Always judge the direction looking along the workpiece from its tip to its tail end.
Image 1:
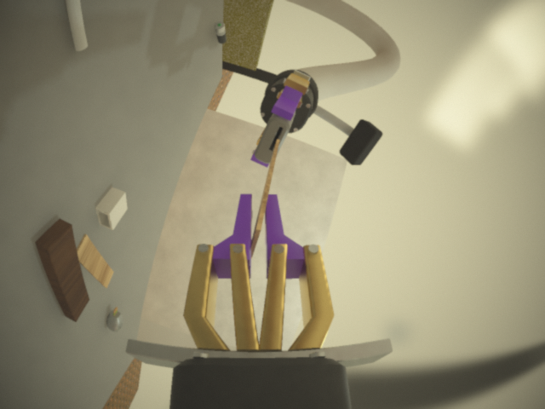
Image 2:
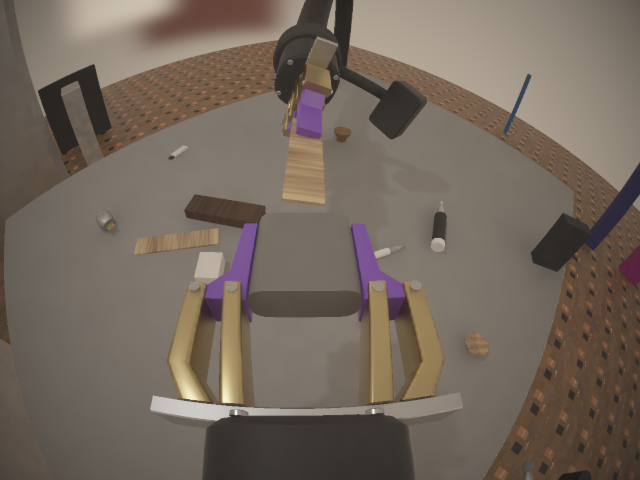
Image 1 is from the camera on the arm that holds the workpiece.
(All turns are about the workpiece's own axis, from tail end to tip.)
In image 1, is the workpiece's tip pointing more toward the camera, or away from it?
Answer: Away
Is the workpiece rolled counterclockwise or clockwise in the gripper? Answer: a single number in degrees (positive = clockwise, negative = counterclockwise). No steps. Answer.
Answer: -12.0
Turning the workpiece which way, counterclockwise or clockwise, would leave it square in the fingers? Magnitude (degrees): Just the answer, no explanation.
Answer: Clockwise, 12.0°
